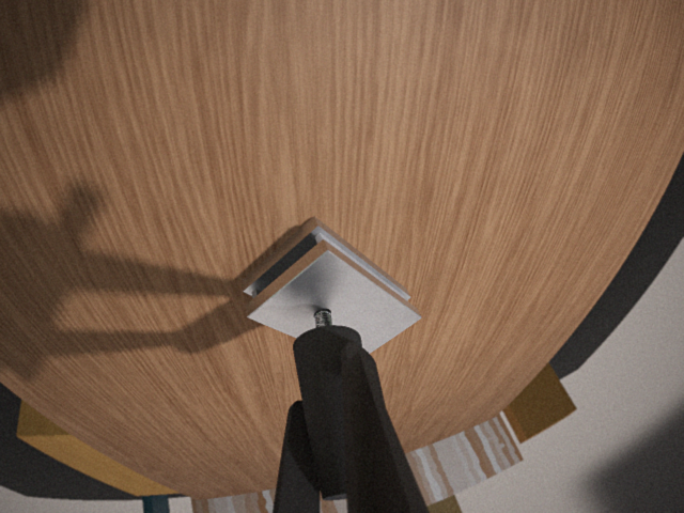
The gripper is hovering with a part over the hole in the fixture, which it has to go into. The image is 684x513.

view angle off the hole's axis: 54°
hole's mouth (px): (322, 314)
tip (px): (322, 315)
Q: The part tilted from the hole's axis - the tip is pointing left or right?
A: right
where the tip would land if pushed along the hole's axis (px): (322, 314)
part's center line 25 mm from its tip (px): (330, 362)
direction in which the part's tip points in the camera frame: [-0.15, -0.70, 0.70]
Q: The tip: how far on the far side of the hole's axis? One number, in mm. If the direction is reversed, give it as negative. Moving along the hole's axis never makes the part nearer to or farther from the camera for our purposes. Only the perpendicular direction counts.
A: 0
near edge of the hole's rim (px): (320, 309)
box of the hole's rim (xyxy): [313, 308, 331, 320]
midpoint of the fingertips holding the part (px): (330, 379)
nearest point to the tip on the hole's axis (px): (323, 315)
